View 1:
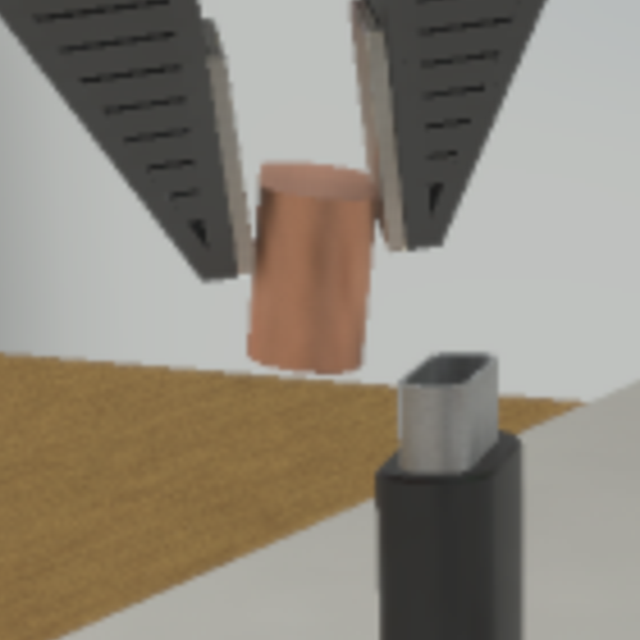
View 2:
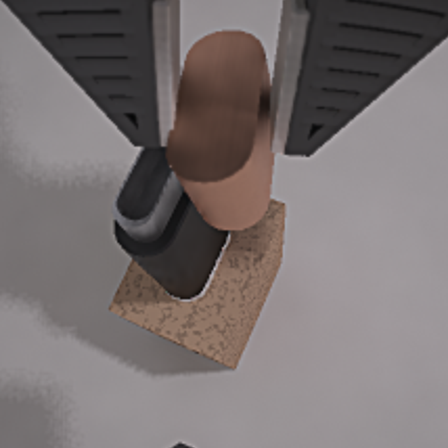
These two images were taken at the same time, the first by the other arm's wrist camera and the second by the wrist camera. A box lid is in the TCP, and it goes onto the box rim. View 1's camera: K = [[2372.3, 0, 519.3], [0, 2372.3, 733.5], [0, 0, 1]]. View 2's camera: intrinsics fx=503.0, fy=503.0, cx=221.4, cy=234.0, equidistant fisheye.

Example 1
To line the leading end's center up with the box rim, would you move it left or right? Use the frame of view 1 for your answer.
Right
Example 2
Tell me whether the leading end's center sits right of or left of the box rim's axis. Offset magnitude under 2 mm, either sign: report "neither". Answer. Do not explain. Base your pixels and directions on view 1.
Left
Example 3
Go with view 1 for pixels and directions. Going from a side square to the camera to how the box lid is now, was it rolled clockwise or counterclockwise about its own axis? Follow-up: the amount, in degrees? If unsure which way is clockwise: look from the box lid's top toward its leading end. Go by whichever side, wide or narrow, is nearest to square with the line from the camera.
Counterclockwise, 1.8 deg
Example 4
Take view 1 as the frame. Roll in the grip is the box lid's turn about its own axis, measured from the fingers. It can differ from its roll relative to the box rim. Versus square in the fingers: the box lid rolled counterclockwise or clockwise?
Clockwise
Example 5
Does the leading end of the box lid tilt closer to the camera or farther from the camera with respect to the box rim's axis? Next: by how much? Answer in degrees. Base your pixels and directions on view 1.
Farther, 1.6 deg
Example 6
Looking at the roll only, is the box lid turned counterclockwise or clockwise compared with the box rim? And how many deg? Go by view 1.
Counterclockwise, 16.4 deg
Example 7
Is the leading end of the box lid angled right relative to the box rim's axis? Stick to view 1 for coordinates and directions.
No
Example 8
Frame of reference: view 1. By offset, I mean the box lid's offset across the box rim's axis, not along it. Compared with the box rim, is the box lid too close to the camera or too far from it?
Too close
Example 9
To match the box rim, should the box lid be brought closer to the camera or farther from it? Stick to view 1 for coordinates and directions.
Farther
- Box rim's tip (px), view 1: (449, 369)
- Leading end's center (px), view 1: (303, 347)
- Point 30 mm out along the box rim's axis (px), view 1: (444, 115)
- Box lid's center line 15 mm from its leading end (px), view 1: (314, 221)
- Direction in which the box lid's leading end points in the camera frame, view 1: [-0.11, 0.93, 0.34]
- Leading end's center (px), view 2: (239, 158)
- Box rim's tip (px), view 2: (151, 171)
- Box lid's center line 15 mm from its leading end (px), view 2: (223, 115)
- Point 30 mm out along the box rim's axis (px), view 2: (107, 87)
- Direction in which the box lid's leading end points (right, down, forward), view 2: [0.20, 0.34, 0.92]
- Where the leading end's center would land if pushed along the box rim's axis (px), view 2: (240, 166)
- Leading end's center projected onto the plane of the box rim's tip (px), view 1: (304, 376)
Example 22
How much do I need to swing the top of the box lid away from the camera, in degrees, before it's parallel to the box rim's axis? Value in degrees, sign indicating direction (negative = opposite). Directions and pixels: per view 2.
-4.6
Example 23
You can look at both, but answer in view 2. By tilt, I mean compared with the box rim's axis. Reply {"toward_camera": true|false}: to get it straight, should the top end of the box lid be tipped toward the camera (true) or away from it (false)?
{"toward_camera": true}
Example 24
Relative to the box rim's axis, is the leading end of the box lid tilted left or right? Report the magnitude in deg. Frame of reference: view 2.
Right, 5.3 deg
